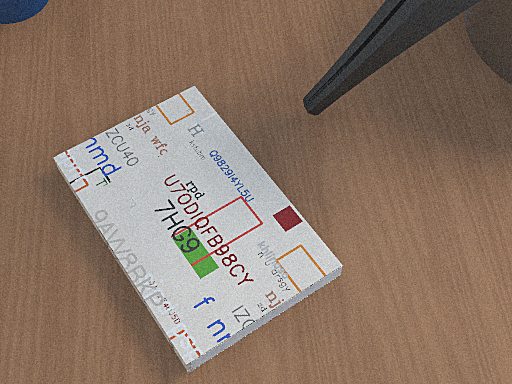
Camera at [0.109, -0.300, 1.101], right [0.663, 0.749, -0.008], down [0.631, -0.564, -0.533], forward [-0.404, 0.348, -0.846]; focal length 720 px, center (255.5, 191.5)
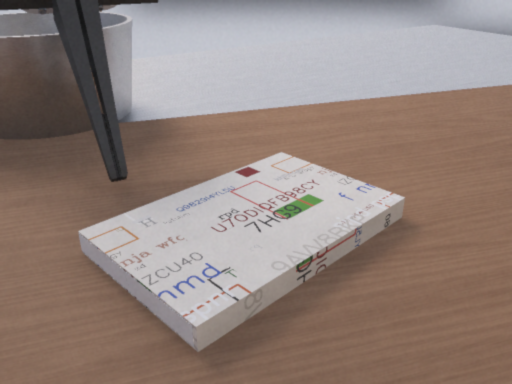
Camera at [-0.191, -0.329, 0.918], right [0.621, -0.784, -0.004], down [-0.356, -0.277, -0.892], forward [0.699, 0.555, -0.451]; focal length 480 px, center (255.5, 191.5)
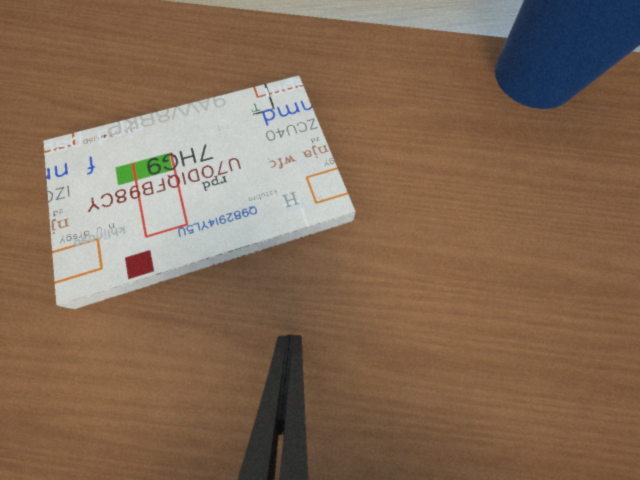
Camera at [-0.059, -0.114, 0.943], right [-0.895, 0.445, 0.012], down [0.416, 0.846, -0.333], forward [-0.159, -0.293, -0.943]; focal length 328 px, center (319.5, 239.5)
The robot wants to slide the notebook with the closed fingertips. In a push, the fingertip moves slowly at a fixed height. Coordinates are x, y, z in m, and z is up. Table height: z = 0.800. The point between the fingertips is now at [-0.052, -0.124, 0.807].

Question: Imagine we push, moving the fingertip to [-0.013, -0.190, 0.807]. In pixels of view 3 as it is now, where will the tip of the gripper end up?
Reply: [144, 241]

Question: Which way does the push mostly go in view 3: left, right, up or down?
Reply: left

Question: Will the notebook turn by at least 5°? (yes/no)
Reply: yes

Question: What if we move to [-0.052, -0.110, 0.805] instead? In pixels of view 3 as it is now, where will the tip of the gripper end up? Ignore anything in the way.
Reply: [306, 375]
